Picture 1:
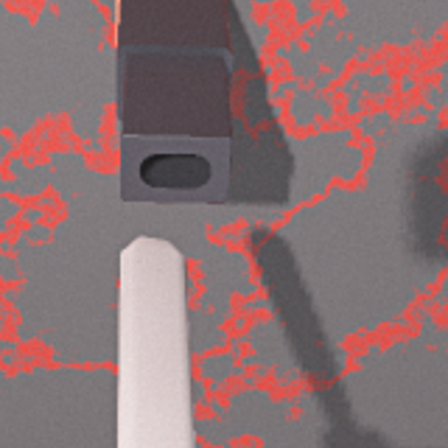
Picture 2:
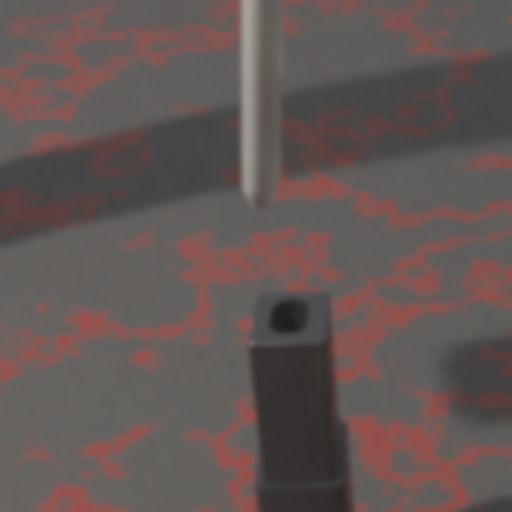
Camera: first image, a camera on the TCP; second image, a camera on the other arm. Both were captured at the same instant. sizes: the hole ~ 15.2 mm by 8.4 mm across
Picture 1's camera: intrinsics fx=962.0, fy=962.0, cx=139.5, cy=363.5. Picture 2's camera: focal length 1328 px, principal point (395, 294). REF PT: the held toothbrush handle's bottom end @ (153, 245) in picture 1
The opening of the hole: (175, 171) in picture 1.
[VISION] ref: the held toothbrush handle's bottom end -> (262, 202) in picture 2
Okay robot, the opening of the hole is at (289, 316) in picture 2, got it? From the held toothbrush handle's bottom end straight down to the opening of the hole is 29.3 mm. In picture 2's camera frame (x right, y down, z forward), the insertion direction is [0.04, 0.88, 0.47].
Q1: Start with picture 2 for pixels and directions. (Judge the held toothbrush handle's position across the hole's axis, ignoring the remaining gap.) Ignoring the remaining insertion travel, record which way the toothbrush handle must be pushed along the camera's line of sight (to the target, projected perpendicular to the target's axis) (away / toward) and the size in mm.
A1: Away, 4.3 mm
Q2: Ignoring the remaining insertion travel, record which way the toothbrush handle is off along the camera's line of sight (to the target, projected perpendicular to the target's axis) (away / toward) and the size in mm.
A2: Toward, 4.3 mm
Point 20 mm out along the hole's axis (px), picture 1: (177, 228)
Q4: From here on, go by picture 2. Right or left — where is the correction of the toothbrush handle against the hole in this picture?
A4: Right
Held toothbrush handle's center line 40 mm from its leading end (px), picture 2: (262, 7)
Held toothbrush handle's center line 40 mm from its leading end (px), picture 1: (156, 418)
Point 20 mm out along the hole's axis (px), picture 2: (282, 232)
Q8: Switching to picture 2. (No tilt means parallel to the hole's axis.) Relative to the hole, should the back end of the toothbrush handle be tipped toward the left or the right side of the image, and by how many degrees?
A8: Toward the left side, 5 degrees
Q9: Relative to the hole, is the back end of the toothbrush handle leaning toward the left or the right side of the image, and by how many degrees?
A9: Toward the right side, 5 degrees
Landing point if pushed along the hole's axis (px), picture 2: (274, 327)
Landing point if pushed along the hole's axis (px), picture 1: (153, 158)
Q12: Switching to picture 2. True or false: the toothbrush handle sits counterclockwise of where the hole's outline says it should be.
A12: False.
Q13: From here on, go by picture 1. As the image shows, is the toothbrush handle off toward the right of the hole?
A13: No
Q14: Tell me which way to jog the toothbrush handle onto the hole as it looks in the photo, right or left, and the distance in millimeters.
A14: Right, 4.5 millimeters
